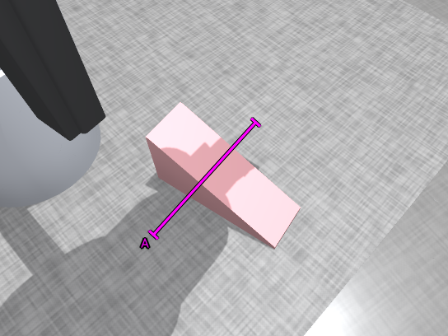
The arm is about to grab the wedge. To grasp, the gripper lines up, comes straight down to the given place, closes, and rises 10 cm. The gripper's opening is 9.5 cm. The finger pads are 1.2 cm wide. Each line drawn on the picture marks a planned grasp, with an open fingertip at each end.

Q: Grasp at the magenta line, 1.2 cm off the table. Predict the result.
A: It's held firmly, and lifts cleanly.
